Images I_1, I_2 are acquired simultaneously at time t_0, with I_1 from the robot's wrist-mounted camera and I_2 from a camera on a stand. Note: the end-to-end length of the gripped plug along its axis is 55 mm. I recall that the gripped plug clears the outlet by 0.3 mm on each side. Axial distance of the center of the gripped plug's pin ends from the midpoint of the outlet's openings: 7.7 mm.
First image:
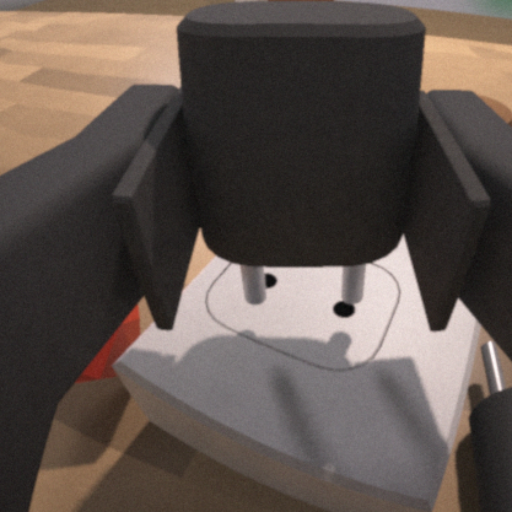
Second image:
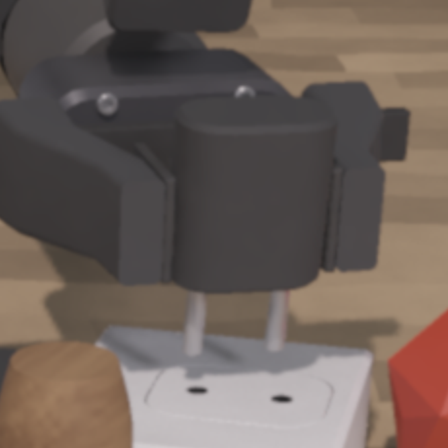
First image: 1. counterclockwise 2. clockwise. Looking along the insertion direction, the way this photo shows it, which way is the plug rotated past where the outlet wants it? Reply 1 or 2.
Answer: 1
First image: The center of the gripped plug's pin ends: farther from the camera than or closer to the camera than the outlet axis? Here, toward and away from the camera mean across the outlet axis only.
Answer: closer
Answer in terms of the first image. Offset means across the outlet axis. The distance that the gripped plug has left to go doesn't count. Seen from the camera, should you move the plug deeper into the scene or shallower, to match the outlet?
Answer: Deeper
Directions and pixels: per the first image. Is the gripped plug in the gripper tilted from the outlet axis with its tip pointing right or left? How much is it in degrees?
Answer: right, 1°
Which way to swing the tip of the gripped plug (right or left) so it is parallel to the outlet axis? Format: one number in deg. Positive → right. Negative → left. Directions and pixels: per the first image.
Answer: -1
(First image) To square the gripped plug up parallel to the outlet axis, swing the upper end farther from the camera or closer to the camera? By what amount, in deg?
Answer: closer, 4°
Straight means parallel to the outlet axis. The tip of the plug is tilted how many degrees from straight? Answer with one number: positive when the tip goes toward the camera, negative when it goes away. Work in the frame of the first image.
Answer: +4°
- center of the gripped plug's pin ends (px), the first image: (303, 299)
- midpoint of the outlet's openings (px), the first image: (304, 295)
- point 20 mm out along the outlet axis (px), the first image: (304, 230)
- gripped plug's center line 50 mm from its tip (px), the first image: (300, 47)
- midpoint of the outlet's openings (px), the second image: (239, 394)
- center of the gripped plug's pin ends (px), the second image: (232, 350)
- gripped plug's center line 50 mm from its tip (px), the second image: (254, 134)
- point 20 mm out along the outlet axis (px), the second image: (244, 309)
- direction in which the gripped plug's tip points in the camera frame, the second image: [-0.01, 0.85, 0.52]
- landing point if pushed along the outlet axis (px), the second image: (231, 382)
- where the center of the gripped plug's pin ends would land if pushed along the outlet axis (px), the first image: (303, 320)
